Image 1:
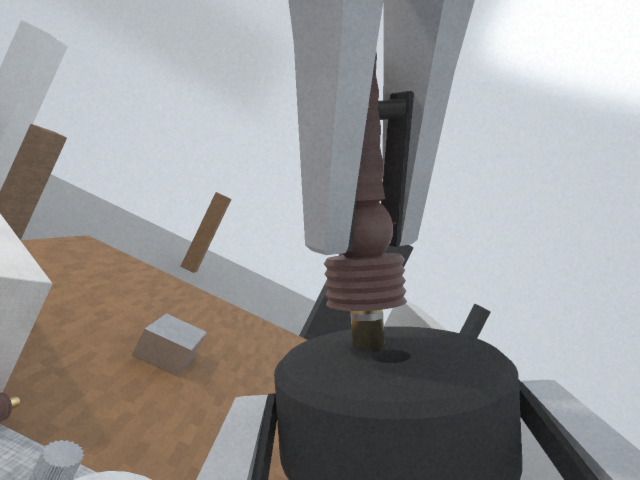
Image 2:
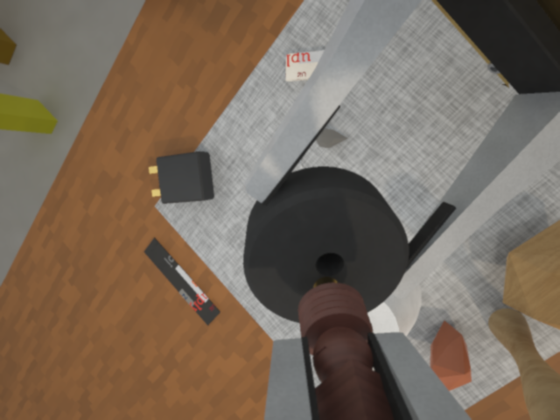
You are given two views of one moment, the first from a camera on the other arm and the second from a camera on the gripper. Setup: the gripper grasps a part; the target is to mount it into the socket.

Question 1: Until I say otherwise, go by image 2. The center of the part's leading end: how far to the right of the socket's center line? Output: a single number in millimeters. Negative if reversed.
-2.5
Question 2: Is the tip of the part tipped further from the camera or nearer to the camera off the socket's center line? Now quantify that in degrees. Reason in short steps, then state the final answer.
If it were straight, the part would be seen about 40° from end-on
It's seen about 40° from end-on
Its back end leans 40 - 40 = 0°
=> 0°
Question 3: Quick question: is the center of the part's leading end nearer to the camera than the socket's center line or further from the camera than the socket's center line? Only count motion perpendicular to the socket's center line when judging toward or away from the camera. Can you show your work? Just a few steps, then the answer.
Image 2: tip at [325, 285], socket at [329, 264]
Image 1: tip at [368, 344], socket at [390, 356]
Let g be the gap along the axis, d the offset away from image 2's camera, and s the offset to the right in image 2
s ≈ -2.5 mm
In image 2 it looks 5.5 mm out along the axis: 0.6 g + 0.8 d + 0.02 s = 5.5
In image 1 it looks 2.3 mm out along the axis: 0.95 g + 0.15 d - 0.28 s = 2.3
Solving: g = 0.7 mm, d = 6.4 mm
=> further
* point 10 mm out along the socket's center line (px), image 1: [387, 306]
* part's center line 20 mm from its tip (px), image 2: [338, 341]
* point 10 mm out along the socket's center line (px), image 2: [336, 288]
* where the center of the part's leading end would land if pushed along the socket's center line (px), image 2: [325, 284]
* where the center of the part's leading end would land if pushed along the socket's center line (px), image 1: [368, 348]
